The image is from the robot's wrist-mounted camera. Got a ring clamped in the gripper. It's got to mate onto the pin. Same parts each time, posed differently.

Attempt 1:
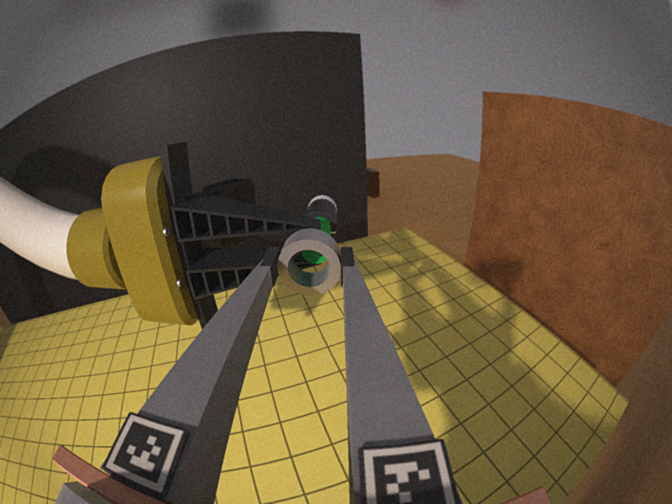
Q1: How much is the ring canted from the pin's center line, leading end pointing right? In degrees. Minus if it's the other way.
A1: 0

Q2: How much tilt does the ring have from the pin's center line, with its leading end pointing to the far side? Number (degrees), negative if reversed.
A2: 0

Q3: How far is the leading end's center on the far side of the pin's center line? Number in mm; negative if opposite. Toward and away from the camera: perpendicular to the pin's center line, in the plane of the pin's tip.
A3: -0.1

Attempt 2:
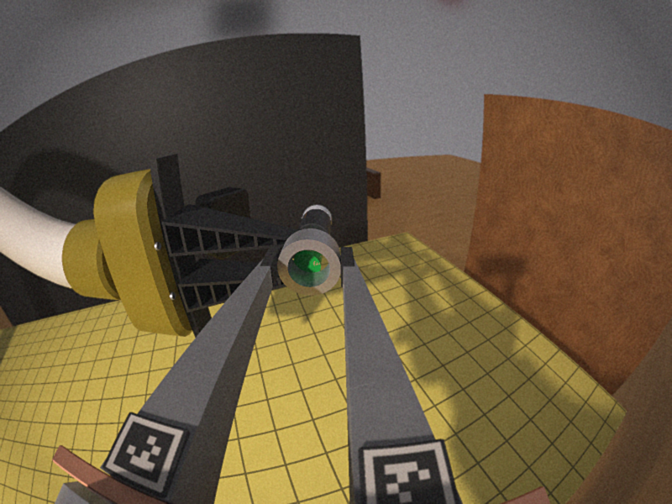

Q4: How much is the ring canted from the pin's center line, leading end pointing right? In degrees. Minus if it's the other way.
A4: 0

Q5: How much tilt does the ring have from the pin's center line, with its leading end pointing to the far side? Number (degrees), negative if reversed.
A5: 0

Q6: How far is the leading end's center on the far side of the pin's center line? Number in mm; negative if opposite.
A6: -7.5
